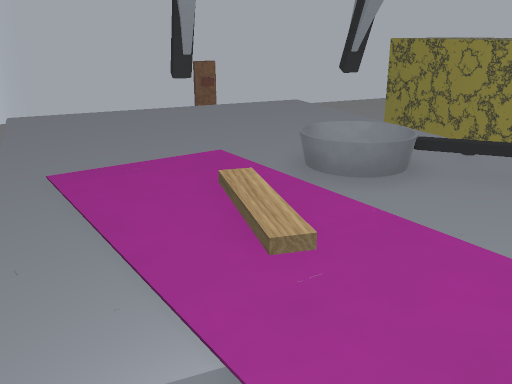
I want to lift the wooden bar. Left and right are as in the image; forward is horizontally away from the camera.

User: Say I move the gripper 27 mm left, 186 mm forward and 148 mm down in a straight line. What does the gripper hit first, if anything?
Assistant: The wooden bar
